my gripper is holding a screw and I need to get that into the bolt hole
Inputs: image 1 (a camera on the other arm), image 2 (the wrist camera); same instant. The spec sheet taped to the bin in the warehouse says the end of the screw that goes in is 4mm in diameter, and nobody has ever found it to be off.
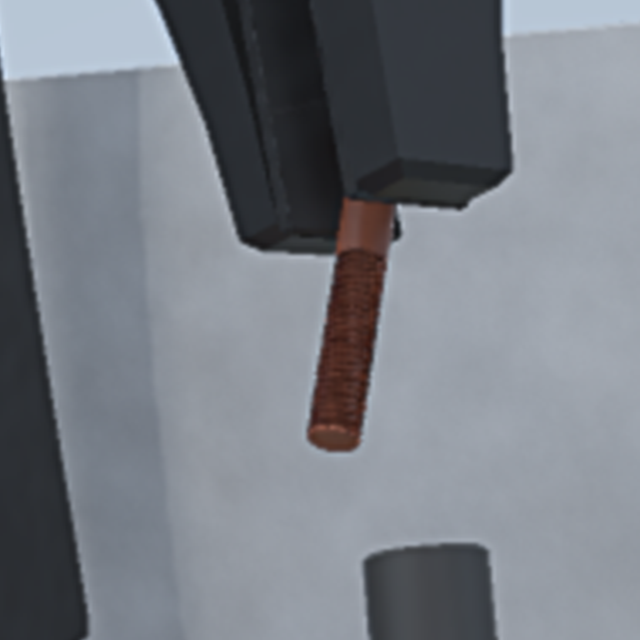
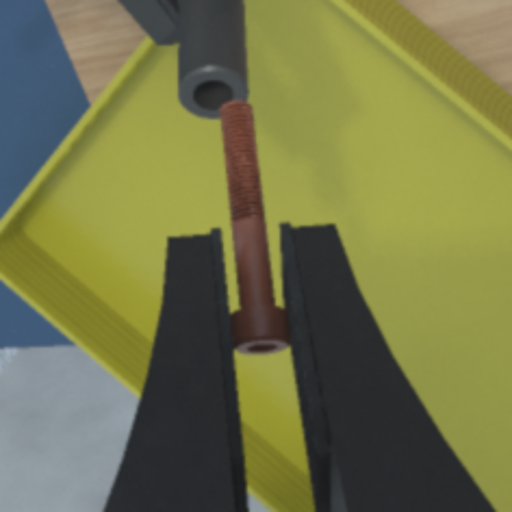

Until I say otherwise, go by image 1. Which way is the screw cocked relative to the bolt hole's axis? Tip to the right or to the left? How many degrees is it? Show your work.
Tip at (333, 441)
10 mm back along its center line: (352, 317)
If it were straight, that would be at (321, 302)
The difference has a component of 29.4 px to the right
At about 14.07 px/mm, that's 29.4 / 14.07 = 2.1 mm
Its back end leans asin(2.1 / 10) = 12° that way, so its tip points to the left
Final answer: Left, 12 deg
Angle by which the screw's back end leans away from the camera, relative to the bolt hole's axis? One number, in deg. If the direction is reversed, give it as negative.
16
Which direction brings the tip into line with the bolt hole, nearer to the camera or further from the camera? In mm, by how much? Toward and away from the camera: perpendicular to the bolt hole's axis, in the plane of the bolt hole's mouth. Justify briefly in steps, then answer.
Image 1: tip at (333, 441), bolt hole at (424, 550)
Image 2: tip at (235, 108), bolt hole at (213, 95)
Let g be the gap along the axis, d the offset away from image 1's camera, and s the offset to the right in image 1
s ≈ -5.7 mm
In image 1 it looks 8.2 mm out along the axis: 0.99 g - 0.1 d = 8.2
In image 2 it looks 2.6 mm across the axis (right is positive): 0.76 d - 0.65 s = 2.6
Solving: g = 8.1 mm, d = -1.5 mm
Final answer: Further, 1.5 mm
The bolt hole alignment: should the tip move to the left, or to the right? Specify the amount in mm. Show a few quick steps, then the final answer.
Tip at (333, 441), bolt hole at (424, 550)
Gap along the axis ≈ 8.1 mm
Pushed straight in, it lands at (343, 555)
Its miss has a component of 82.0 px to the left
Scale that way ≈ 14.37 px/mm
Offset = 82.0 / 14.37 = 5.7 mm
Final answer: Right, 5.7 mm
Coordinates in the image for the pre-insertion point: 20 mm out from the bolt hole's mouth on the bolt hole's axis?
(399, 273)
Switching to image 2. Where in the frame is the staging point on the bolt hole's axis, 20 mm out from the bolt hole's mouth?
(214, 214)
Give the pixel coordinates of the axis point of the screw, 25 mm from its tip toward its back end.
(258, 316)
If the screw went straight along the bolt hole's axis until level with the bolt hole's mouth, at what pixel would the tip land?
(234, 63)
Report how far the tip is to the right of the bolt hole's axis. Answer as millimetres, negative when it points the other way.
2.7
